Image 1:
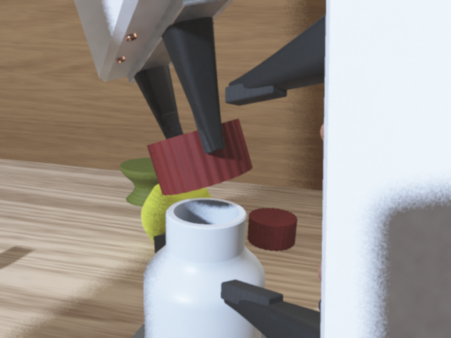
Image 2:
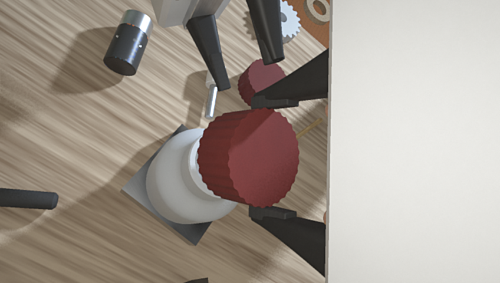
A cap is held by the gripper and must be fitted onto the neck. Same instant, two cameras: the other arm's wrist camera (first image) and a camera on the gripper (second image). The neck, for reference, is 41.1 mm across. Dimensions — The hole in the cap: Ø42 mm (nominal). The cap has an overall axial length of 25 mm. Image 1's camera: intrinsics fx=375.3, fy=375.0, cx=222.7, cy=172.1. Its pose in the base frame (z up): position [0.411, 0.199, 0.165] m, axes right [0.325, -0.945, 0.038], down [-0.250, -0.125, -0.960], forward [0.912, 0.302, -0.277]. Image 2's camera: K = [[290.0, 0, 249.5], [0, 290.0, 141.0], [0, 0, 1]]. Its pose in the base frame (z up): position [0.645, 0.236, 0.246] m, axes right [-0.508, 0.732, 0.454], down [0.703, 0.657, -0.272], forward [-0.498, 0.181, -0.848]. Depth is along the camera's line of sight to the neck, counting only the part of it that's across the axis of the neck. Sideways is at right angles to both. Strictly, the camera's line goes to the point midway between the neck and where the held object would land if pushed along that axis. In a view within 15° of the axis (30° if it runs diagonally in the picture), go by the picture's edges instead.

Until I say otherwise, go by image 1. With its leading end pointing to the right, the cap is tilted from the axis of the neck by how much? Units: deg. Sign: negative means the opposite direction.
18
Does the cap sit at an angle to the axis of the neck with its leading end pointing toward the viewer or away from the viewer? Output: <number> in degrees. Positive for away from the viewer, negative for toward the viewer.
-10
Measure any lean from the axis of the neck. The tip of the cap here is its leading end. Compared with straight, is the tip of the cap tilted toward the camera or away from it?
The tip is tilted 10° toward the camera.
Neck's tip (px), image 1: [206, 211]
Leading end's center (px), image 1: [207, 180]
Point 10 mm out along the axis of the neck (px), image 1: [207, 192]
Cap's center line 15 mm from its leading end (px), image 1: [198, 151]
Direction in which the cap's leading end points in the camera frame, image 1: [0.28, 0.95, 0.12]
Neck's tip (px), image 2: [223, 162]
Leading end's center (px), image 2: [234, 155]
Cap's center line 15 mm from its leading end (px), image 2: [253, 156]
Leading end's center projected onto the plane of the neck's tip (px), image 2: [223, 162]
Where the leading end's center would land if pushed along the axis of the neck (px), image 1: [206, 211]
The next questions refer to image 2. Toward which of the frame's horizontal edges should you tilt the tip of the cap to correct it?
Toward the bottom edge
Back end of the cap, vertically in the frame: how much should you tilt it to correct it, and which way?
20°, up
